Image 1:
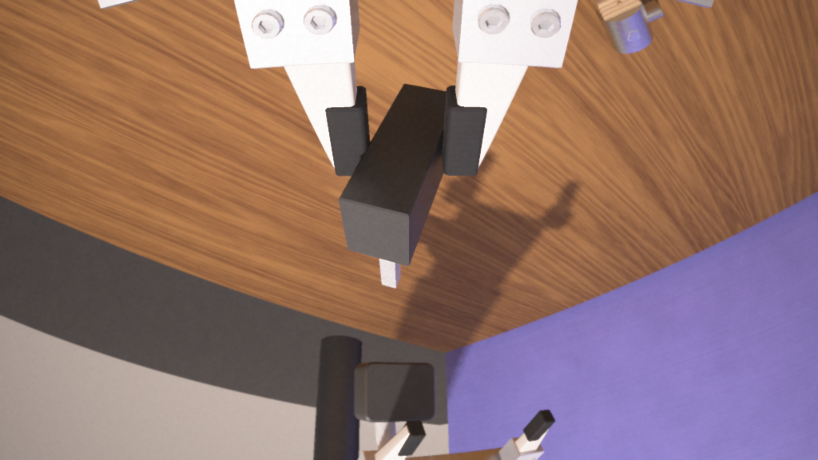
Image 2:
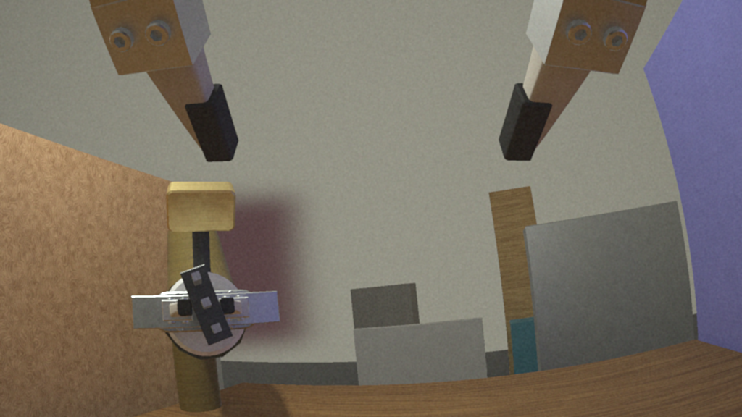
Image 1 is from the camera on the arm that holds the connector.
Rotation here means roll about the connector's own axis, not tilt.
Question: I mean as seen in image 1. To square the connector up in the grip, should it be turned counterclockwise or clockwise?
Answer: counterclockwise
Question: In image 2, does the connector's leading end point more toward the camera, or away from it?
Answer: toward
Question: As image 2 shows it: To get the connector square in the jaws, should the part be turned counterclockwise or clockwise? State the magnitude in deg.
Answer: clockwise, 18°
